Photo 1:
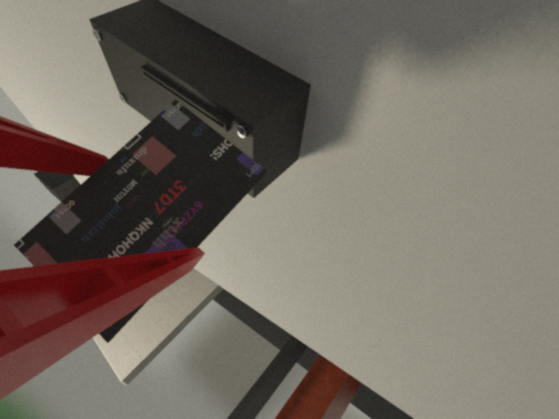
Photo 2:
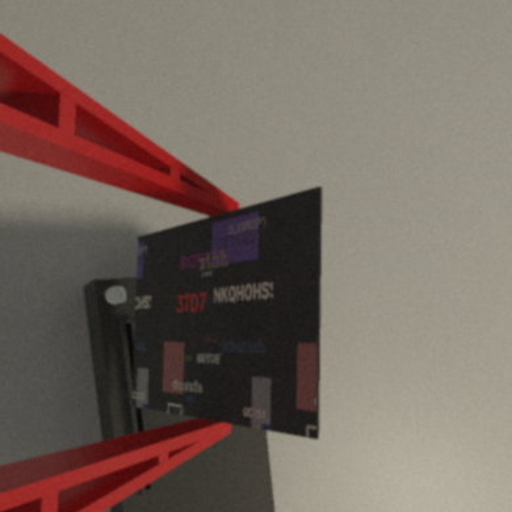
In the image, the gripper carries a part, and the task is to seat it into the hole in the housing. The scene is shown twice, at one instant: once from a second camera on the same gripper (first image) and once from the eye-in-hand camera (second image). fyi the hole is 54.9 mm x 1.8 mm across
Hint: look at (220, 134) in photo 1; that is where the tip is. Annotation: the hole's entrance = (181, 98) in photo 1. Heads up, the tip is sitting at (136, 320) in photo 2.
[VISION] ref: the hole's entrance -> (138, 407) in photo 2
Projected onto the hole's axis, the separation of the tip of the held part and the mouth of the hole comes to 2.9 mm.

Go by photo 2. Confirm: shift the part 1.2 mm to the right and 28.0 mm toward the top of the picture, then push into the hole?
Not yet. That move goes the wrong way. Tilt the part's tail end 15° to the left, pivoting on its tip. Twist it 8° anticlockwise, as seen from its tail end. Shift the part 1.2 mm to the right and 28.0 mm toward the bottom of the picture. Then slide it straight in.
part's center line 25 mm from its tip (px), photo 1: (178, 175)
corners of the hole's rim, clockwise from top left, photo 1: (143, 71), (222, 124), (222, 127), (144, 74)
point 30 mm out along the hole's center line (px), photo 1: (124, 130)
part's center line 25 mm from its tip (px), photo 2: (175, 318)
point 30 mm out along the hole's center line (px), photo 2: (157, 421)
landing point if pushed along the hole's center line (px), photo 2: (134, 320)
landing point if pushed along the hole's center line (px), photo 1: (225, 130)
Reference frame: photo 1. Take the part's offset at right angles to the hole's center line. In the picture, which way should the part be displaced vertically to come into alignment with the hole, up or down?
Up
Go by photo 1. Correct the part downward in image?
No
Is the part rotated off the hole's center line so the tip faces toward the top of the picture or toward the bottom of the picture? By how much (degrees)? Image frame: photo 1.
10° up
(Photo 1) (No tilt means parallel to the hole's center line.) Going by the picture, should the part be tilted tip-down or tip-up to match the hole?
tip-down
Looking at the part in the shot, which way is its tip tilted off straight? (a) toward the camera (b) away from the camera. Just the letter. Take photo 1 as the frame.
a
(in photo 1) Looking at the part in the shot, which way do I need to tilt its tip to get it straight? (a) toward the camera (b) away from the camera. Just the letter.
b
